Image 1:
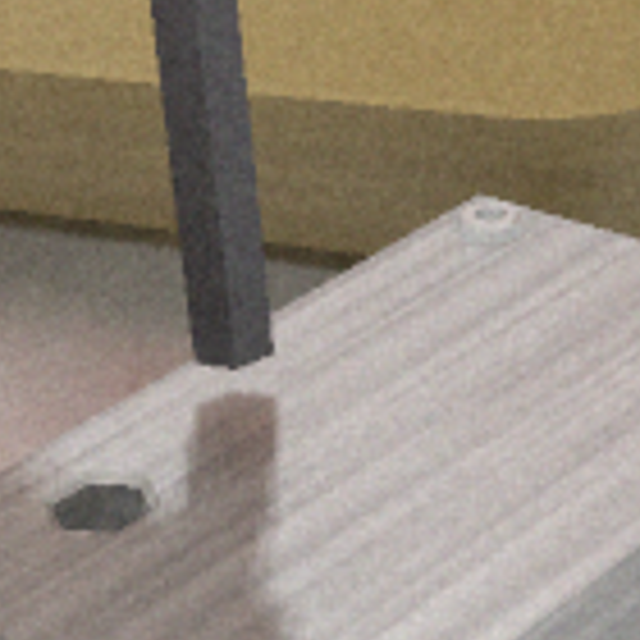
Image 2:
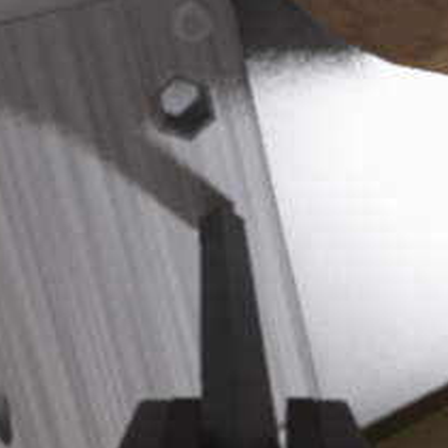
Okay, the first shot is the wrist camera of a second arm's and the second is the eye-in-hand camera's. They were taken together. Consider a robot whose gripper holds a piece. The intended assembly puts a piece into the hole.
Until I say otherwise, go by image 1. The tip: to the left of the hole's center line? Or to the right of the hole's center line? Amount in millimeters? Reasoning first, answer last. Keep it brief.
Tip at (233, 352), hole at (100, 500)
Gap along the axis ≈ 4.5 mm
Pushed straight in, it lands at (237, 402)
Its miss has a component of 146.7 px to the right
Scale that way ≈ 12.92 px/mm
Offset = 146.7 / 12.92 = 11.4 mm
Answer: 11.4 mm right

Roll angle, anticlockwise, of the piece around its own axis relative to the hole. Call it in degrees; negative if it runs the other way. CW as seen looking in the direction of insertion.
-13

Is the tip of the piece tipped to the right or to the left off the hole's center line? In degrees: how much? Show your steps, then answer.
Tip at (233, 352)
20 mm back along its center line: (205, 112)
If it were straight, that would be at (212, 115)
The difference has a component of 6.3 px to the left
At about 13.51 px/mm, that's 6.3 / 13.51 = 0.5 mm
Its tail end leans asin(0.5 / 20) = 1° that way, so its tip points to the right
Answer: 1° right

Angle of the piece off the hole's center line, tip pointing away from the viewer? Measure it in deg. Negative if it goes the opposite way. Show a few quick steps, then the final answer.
If it were straight, the piece would be seen about 62° from end-on
It's seen about 64° from end-on
Its tail end leans 64 - 62 = 2° away from the viewer, so its tip points toward the viewer
Answer: -2

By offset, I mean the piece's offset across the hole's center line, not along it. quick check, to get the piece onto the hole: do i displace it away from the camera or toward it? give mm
toward the camera, 12.7 mm

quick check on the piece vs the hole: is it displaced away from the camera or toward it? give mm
away from the camera, 12.7 mm
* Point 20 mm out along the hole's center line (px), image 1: (70, 262)
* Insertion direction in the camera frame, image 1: [0.12, 0.84, 0.54]
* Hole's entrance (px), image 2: (183, 108)
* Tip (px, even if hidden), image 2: (221, 230)
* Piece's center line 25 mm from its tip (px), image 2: (226, 290)
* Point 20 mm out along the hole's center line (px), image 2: (174, 136)
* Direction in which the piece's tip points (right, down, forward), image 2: [-0.04, -0.24, 0.97]
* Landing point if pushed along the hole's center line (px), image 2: (222, 221)

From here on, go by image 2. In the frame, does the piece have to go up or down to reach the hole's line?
It has to go up in the frame.

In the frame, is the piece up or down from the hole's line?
It's down from the line in the frame.
